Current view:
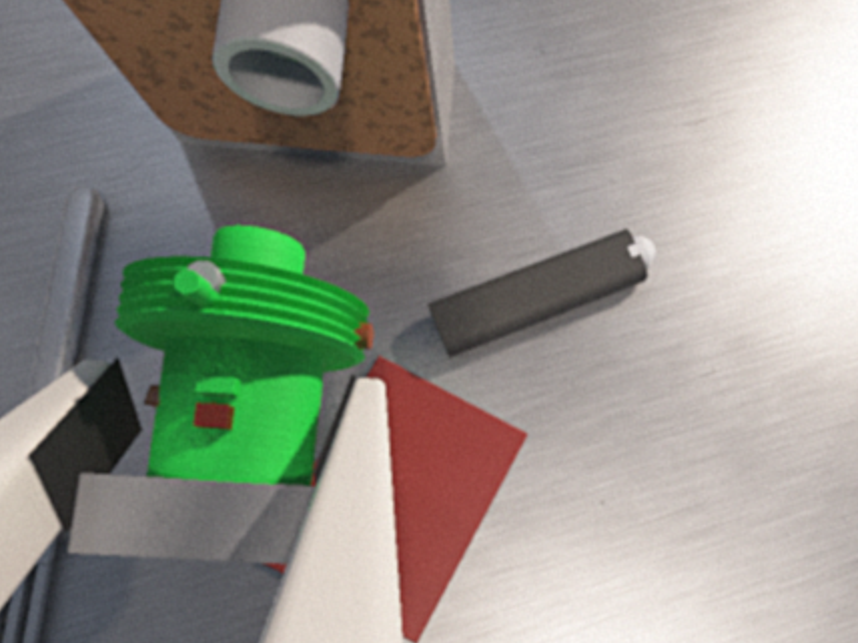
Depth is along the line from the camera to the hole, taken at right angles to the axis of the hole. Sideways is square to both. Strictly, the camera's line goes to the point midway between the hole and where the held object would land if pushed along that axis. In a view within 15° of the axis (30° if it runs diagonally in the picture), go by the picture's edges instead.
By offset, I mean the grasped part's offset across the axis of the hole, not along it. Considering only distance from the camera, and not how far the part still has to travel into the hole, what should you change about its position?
Move it closer to the camera

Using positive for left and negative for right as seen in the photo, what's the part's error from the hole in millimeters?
-0.9 mm

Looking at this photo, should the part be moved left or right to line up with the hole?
It should be moved left.

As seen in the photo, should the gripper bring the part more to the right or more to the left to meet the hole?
It should bring it more to the left.

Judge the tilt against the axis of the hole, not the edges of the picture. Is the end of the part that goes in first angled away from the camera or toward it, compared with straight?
toward

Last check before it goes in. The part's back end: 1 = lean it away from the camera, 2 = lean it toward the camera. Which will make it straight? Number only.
2
